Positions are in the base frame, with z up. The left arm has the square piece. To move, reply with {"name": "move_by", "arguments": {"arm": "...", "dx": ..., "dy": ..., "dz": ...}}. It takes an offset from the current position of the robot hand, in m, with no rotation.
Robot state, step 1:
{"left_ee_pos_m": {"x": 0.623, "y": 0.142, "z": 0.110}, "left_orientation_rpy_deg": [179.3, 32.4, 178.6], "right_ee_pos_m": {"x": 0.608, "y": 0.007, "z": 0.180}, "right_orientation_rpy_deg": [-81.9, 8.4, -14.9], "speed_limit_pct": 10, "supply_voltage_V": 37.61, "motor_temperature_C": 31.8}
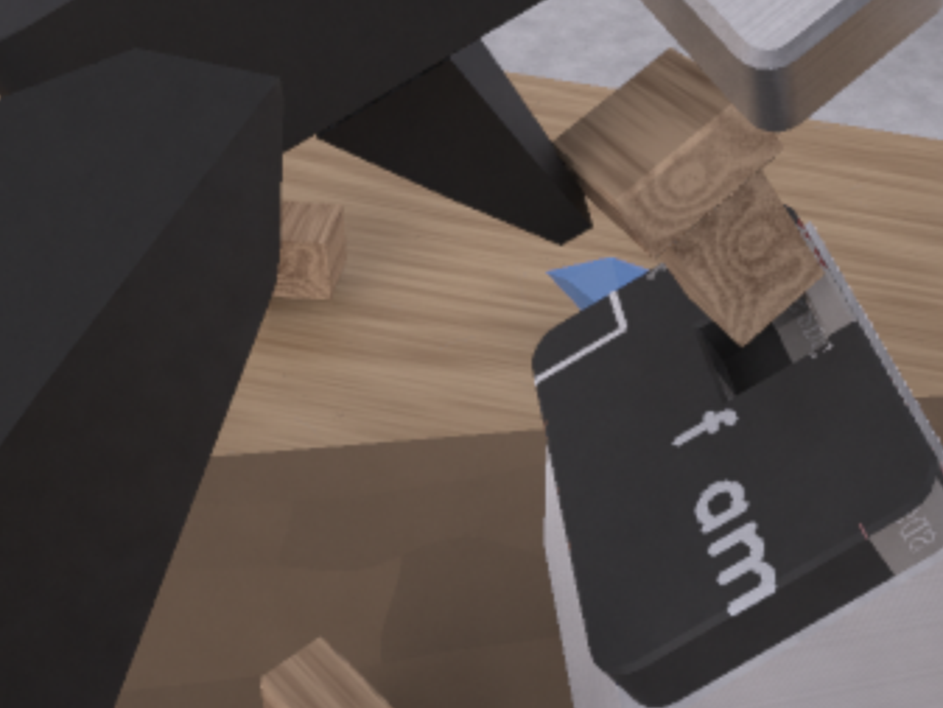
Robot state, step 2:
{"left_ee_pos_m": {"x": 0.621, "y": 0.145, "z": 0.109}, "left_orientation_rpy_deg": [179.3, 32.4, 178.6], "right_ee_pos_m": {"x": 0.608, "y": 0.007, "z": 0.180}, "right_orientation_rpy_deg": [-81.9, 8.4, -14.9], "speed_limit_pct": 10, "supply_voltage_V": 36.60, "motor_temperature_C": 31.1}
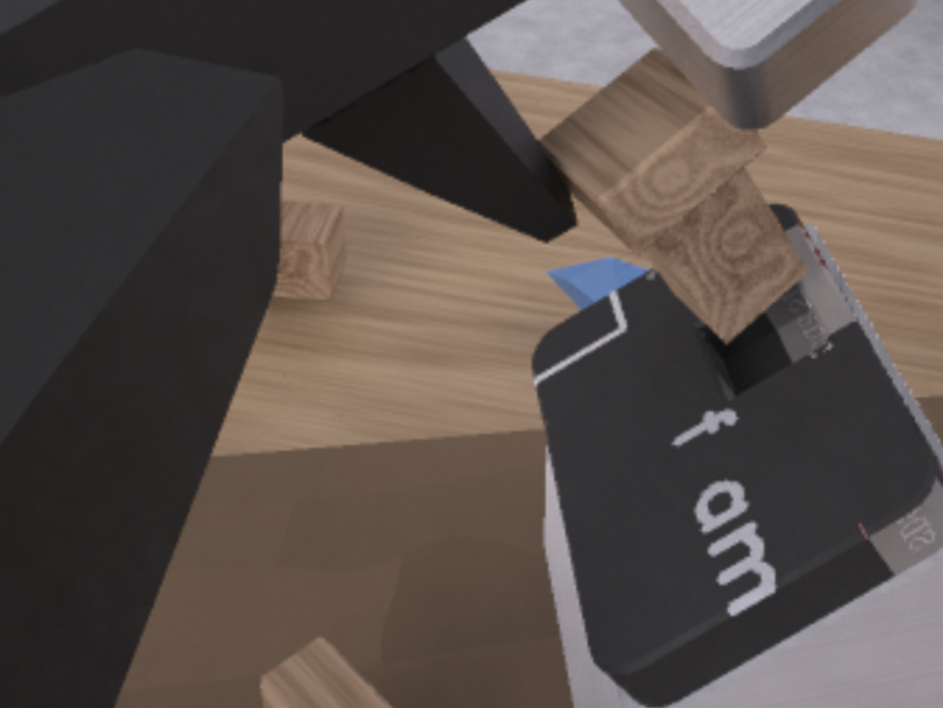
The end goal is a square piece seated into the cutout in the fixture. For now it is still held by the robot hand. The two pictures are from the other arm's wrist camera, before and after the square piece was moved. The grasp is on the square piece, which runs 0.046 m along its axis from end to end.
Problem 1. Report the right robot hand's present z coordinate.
0.180 m
